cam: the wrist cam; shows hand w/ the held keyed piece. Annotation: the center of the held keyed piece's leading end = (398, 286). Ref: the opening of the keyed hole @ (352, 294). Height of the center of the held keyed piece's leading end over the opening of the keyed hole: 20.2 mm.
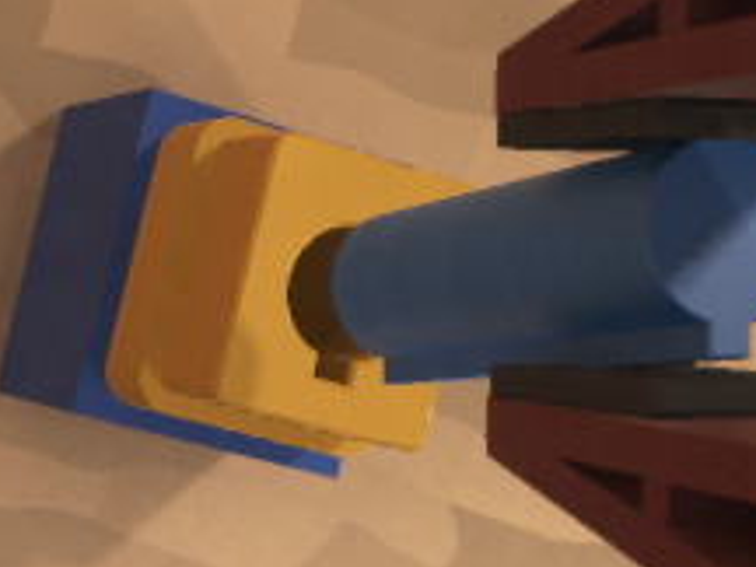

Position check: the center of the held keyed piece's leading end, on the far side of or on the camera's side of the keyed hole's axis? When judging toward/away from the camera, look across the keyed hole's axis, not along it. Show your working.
Tip at (398, 286), keyed hole at (352, 294)
Gap along the axis ≈ 20.2 mm
Pushed straight in, it lands at (311, 282)
Its miss has a component of 41.6 px towards the camera
Scale that way ≈ 10.41 px/mm
Offset = 41.6 / 10.41 = 4.0 mm
Answer: Camera's side

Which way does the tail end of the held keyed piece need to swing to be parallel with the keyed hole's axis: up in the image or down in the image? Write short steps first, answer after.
Tip at (398, 286)
50 mm back along its center line: (729, 229)
If it were straight, that would be at (708, 301)
The difference has a component of 72.8 px up in the image
At about 16.45 px/mm, that's 72.8 / 16.45 = 4.4 mm
Its tail end leans asin(4.4 / 50) = 5° that way, so its tip points down in the image
Answer: Down

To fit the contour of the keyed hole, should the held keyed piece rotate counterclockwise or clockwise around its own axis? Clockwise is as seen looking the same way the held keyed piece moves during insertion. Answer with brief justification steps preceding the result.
Across its tip, its midline runs from (397, 200) to (399, 372)
Matched to the keyed hole, that would run from (416, 203) to (380, 369)
So it's rolled about 14° counterclockwise
Answer: Clockwise

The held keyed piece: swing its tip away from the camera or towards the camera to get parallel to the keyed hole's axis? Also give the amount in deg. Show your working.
If it were straight, the held keyed piece would be seen about 22° from end-on
It's seen about 24° from end-on
Its tail end leans 24 - 22 = 2° away from the camera, so its tip points towards the camera
Answer: Away, 2°
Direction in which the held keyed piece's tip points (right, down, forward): [-0.35, -0.04, 0.94]
